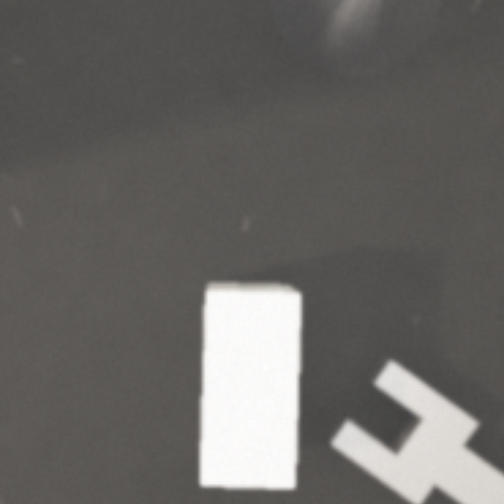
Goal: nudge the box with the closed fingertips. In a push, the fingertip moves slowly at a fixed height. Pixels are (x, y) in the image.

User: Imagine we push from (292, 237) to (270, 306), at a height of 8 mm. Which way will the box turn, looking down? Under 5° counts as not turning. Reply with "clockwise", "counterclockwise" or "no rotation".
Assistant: no rotation
